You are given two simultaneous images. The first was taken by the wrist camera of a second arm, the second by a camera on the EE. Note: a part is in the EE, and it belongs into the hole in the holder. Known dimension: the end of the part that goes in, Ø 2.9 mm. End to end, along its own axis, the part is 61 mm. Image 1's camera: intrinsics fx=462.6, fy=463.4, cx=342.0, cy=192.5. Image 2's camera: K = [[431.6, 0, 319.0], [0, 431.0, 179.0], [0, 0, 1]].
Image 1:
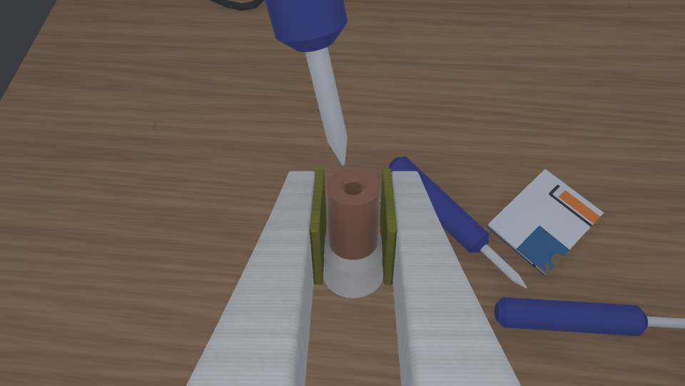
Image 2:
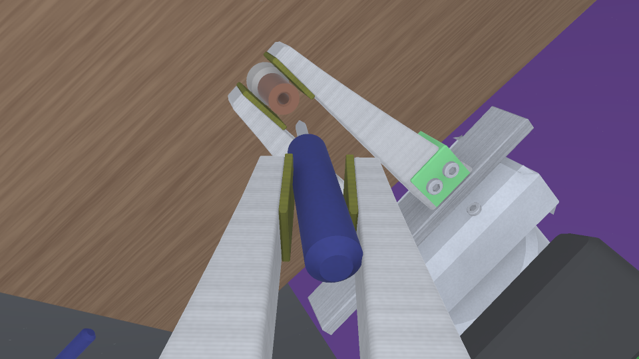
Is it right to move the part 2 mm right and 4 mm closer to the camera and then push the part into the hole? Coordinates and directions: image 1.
No. That move goes the wrong way. Swing the part's rear end 11 degrees right and 7 degrees closer to the camera, pivoting on its leading end. Shift the part 2 mm right and 4 mm farther from the camera. Then slide it straight in.
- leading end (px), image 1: [343, 164]
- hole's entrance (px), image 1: [353, 186]
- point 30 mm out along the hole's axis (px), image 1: [353, 0]
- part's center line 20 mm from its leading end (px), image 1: [311, 27]
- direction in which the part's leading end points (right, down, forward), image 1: [0.20, 0.80, 0.57]
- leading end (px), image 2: [299, 121]
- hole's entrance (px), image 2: [284, 99]
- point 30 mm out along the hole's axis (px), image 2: [321, 134]
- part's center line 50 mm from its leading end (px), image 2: [325, 226]
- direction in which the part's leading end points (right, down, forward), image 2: [-0.13, -0.48, 0.87]
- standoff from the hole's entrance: 8 mm
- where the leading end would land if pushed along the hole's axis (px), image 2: [290, 112]
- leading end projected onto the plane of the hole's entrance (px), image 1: [344, 203]

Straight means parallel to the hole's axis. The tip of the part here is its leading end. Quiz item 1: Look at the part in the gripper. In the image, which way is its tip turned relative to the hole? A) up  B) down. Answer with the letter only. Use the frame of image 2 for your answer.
A

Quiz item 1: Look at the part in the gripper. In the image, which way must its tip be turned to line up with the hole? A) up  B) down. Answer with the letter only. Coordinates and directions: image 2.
B
